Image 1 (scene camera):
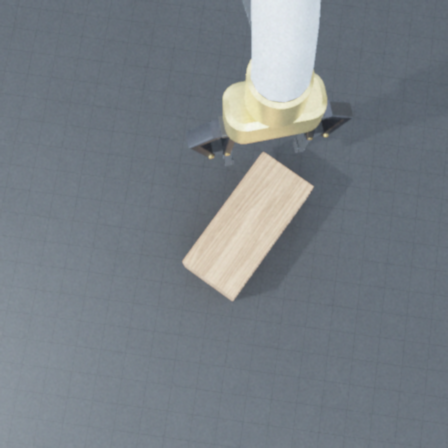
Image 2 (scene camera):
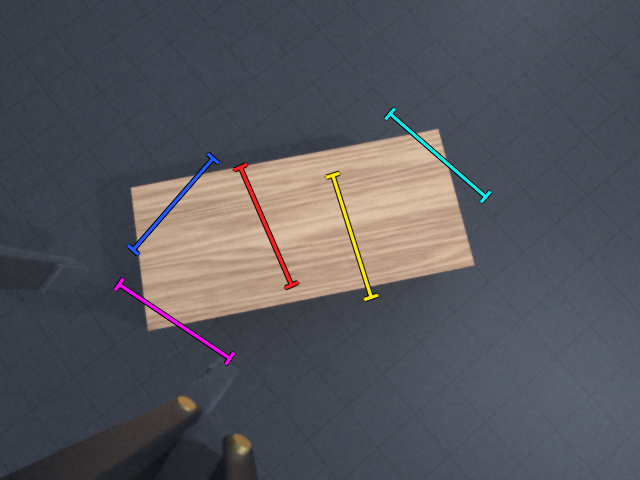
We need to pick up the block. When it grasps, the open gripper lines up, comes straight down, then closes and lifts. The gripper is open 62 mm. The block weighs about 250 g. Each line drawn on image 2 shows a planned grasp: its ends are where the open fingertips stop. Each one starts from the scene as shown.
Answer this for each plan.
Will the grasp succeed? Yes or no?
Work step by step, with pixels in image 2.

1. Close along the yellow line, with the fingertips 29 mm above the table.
Open fingertips: (332, 175) and (371, 297)
Way in: a finger hits the block at (321, 159).
Answer: No

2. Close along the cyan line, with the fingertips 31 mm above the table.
Open fingertips: (390, 113) and (485, 196)
Way in: clear.
The fingers overlap it by 18 mm from their tips.
They meet a corner or a slope.
That's too steep for friction to hold.
Answer: No
